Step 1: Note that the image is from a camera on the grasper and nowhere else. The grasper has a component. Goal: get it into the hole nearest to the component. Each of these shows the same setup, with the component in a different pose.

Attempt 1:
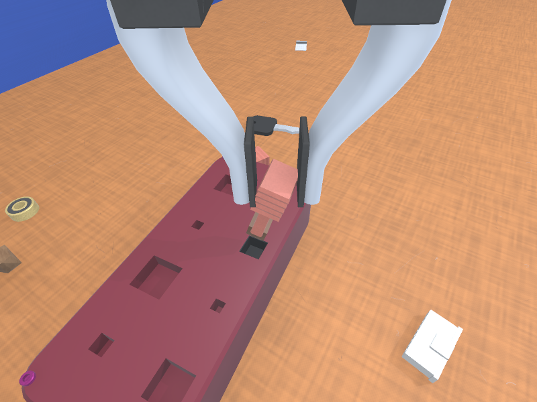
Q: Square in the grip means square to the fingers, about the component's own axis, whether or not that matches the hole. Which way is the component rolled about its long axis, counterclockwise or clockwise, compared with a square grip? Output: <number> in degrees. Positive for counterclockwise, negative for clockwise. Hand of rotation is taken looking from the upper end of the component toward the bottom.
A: -19
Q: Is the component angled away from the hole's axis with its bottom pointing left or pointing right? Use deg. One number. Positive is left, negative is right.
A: 14
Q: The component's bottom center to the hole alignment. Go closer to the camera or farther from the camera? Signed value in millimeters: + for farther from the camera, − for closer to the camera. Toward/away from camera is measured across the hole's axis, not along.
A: -3
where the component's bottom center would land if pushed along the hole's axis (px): (257, 242)
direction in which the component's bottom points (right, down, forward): [-0.24, 0.55, 0.80]

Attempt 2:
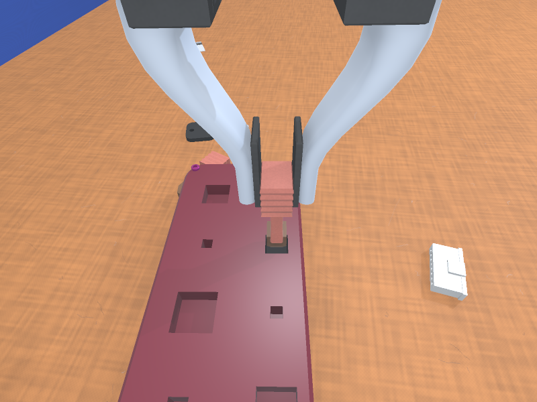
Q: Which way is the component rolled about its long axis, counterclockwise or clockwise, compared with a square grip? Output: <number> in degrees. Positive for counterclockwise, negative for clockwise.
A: 0
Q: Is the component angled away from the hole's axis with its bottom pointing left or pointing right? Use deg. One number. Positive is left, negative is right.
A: 0
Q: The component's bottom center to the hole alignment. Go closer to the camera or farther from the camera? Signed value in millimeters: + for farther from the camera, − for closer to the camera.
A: 0
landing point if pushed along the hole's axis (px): (276, 243)
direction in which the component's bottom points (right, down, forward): [0.02, 0.68, 0.73]
